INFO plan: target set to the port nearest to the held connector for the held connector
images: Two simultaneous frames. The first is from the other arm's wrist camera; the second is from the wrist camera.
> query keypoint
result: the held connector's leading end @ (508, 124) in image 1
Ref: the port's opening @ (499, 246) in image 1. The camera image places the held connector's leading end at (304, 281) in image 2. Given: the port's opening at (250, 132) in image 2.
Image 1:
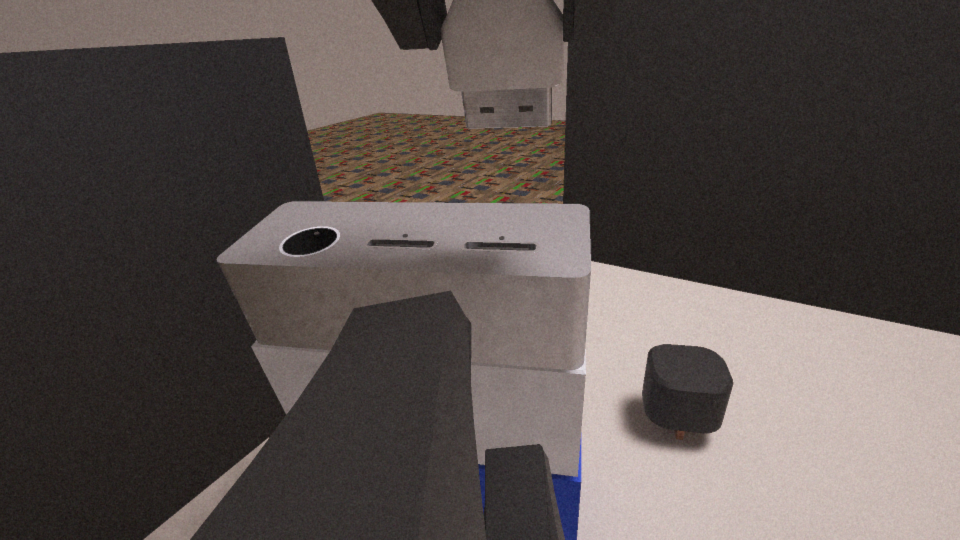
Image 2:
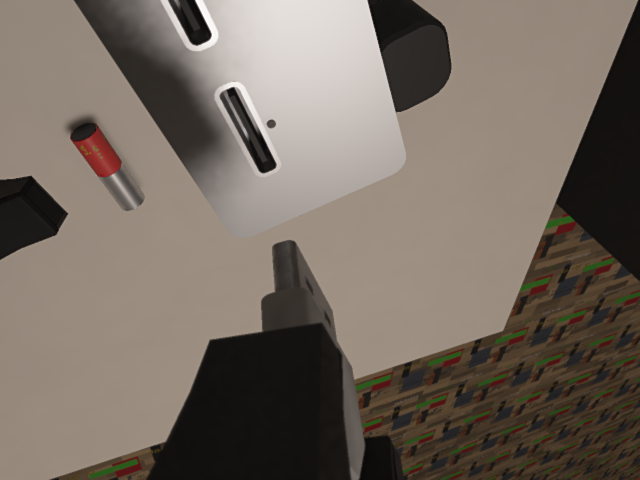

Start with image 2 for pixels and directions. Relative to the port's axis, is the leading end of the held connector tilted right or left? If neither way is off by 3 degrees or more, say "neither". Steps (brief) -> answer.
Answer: Leading end at (304, 281)
10 mm back along its center line: (310, 329)
If it were straight, that would be at (320, 326)
The difference has a component of 10.8 px left
At about 6.1 px/mm, that's 10.8 / 6.1 = 1.8 mm
Its tail end leans asin(1.8 / 10) = 10° that way, so its leading end points right
So: Right
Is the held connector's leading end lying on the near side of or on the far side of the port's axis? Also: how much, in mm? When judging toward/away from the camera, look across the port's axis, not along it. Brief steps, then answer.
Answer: Image 2: leading end at (304, 281), port at (250, 132)
Image 1: leading end at (508, 124), port at (499, 246)
Let g be the gap along the axis, d the offset away from image 2's camera, and s the offset to the right in image 2
s ≈ 0.5 mm
In image 2 it looks 27.3 mm out along the axis: 0.59 g + 0.81 d = 27.3
In image 1 it looks 33.6 mm out along the axis: 0.85 g - 0.15 d + 0.5 s = 33.6
Solving: g = 40.0 mm, d = 4.5 mm
So: Far side, 4.5 mm
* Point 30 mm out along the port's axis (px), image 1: (493, 159)
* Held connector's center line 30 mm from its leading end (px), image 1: (499, 2)
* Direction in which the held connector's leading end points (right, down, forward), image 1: [0.12, 0.71, 0.70]
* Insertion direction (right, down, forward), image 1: [0.08, 0.82, 0.56]
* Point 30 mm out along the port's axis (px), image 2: (282, 226)
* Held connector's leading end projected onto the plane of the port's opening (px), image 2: (258, 148)
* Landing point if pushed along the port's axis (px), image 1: (513, 246)
